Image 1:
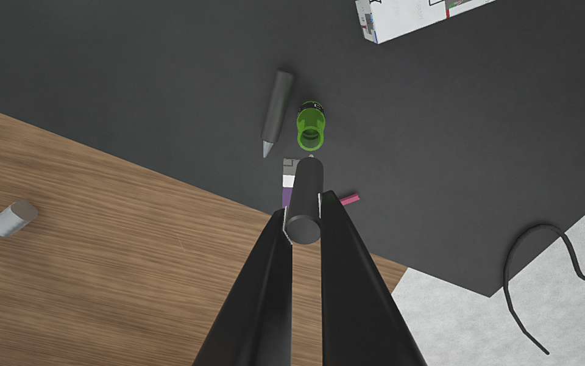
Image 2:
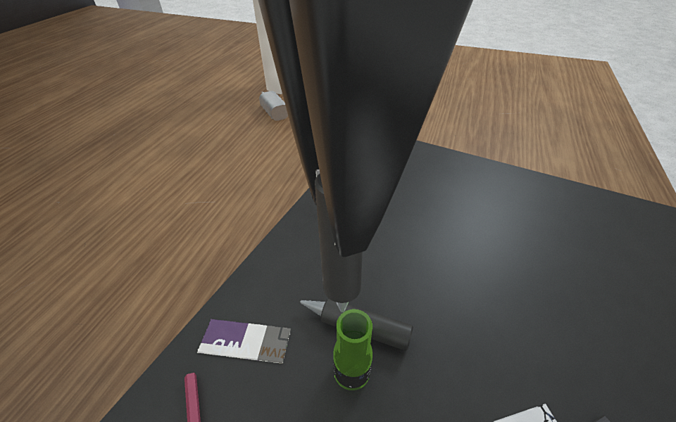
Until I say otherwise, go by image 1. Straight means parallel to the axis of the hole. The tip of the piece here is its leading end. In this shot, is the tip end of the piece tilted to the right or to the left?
It's tilted to the right.

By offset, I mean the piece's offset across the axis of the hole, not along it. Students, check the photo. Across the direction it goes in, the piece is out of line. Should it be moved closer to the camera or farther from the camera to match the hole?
Closer

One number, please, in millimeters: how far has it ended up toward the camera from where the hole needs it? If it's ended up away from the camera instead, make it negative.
-6 mm
